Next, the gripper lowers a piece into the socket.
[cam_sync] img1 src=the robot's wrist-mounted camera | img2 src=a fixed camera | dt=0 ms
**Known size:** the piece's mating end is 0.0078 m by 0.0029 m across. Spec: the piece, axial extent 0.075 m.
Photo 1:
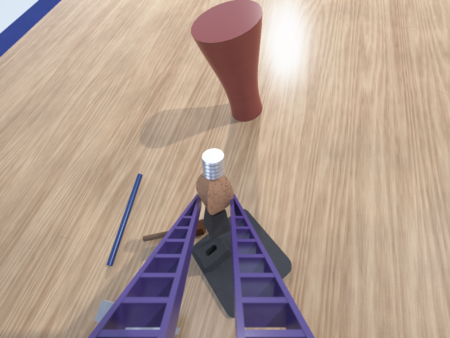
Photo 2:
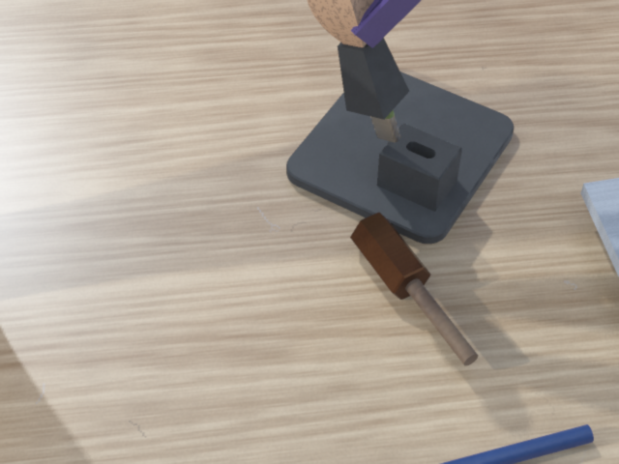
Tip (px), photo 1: (217, 236)
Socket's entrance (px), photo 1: (211, 250)
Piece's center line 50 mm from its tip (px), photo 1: (214, 191)
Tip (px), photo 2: (388, 137)
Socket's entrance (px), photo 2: (421, 150)
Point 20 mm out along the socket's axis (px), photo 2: (426, 100)
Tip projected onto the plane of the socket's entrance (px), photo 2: (388, 145)
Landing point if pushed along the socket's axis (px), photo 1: (218, 237)

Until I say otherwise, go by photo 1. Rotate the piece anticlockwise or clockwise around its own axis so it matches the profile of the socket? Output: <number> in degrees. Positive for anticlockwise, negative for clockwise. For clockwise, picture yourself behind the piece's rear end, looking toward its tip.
5

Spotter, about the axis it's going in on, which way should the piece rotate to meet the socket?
Counterclockwise

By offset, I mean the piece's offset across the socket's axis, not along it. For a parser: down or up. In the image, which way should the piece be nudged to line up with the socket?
down

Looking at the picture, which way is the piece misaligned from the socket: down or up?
Up

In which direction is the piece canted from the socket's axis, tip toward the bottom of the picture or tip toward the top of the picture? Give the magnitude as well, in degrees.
Down, 11°

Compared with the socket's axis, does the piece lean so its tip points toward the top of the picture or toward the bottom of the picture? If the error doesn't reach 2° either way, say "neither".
Down

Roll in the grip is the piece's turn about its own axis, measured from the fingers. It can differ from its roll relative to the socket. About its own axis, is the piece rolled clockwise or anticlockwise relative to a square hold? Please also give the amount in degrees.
Anticlockwise, 30°
